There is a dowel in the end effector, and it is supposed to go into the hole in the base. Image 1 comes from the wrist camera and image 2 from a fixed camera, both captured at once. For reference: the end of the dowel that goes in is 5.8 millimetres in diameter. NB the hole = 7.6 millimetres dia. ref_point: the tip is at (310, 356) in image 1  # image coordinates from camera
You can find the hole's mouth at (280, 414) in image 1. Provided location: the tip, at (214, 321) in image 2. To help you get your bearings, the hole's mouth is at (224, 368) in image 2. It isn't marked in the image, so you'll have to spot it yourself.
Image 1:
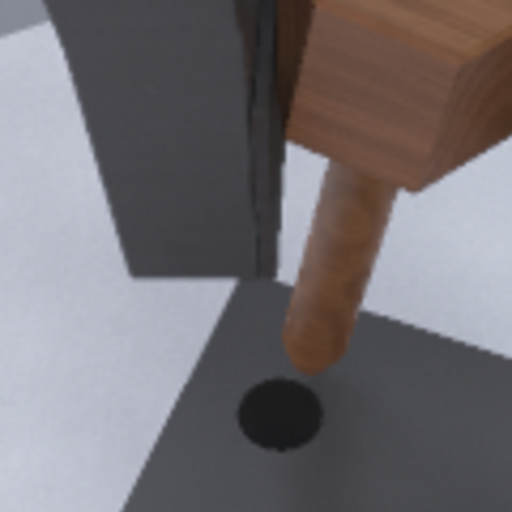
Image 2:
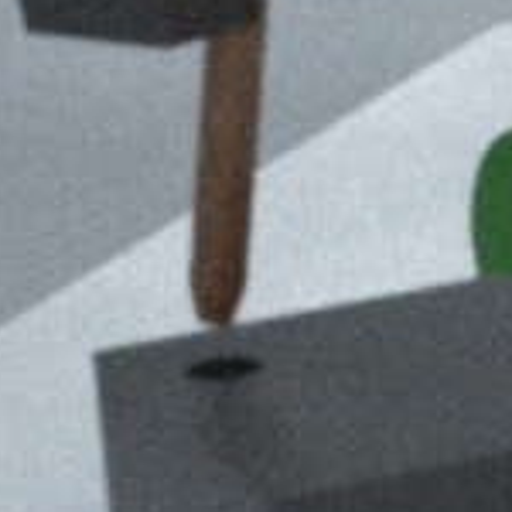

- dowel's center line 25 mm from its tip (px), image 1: (353, 208)
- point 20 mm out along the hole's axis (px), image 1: (280, 282)
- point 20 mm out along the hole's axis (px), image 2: (204, 164)
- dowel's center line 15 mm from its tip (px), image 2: (226, 169)
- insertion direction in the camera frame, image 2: [0.08, 0.97, 0.21]
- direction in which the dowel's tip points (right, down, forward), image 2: [-0.08, 0.98, 0.20]
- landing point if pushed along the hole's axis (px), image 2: (217, 354)
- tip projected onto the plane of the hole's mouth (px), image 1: (309, 377)

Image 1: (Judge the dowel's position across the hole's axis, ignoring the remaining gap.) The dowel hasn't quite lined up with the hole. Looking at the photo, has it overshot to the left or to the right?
It has overshot to the right.

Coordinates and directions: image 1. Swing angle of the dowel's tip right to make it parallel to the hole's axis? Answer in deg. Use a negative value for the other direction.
+7

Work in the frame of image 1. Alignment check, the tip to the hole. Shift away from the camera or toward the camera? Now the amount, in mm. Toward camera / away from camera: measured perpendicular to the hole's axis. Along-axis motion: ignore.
toward, 4 mm

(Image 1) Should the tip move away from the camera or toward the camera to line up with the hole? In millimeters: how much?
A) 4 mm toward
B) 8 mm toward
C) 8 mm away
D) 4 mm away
A

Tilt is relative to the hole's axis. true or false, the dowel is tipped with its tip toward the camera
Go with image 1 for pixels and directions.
false

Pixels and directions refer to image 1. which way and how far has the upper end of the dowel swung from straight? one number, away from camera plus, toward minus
-6°

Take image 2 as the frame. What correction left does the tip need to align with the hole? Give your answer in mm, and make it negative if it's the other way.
0
